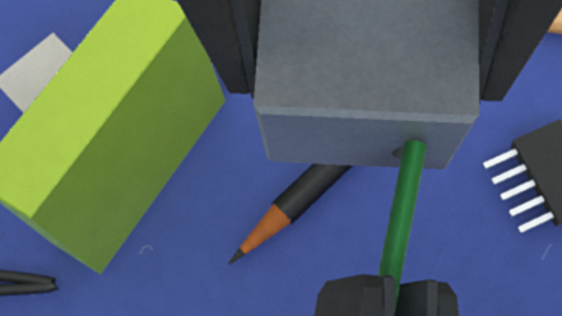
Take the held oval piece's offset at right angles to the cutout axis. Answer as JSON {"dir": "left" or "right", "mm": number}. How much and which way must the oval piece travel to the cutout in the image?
{"dir": "left", "mm": 1.3}
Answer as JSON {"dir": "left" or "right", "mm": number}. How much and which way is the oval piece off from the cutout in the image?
{"dir": "right", "mm": 1.3}
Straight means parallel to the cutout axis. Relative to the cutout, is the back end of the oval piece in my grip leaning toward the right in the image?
No
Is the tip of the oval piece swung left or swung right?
It's swung right.
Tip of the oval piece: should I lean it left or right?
Left.
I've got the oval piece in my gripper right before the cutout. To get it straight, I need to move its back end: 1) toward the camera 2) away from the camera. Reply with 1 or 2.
1
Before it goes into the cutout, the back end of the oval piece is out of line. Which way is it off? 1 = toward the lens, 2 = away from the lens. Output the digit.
2
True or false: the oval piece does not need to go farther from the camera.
False
